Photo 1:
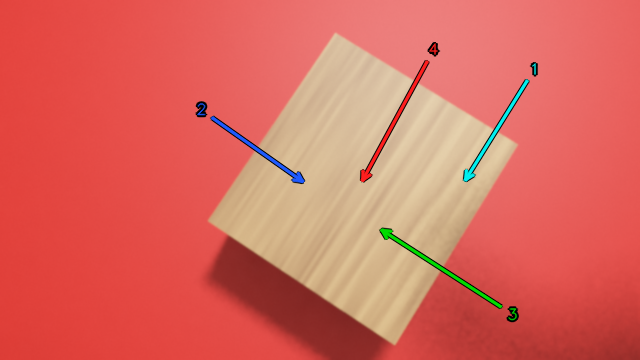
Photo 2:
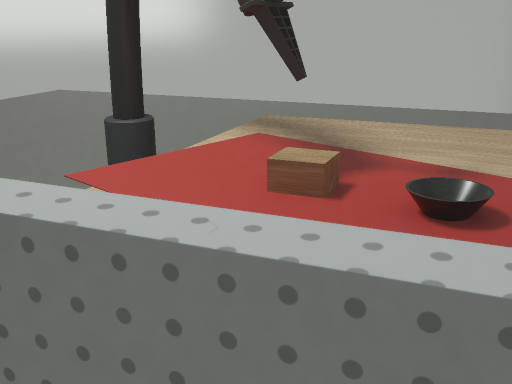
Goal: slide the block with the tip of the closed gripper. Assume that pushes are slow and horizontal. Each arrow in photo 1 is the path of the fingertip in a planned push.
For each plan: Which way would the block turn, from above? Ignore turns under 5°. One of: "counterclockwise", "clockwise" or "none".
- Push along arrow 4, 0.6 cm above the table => none
